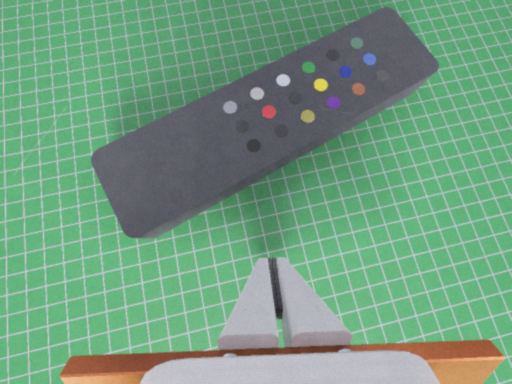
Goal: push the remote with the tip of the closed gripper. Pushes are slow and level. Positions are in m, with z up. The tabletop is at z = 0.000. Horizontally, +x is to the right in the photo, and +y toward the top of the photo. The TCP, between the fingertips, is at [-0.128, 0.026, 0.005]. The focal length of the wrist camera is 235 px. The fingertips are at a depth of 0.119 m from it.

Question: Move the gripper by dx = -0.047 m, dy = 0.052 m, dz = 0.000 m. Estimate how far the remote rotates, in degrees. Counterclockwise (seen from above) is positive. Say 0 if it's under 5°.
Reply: -17

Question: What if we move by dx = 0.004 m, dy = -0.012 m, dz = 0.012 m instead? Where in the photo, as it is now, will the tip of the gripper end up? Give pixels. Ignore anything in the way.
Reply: [283, 292]

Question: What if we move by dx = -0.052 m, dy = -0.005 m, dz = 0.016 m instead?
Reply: [154, 279]

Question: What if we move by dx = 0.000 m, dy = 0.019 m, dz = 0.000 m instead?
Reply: [271, 224]
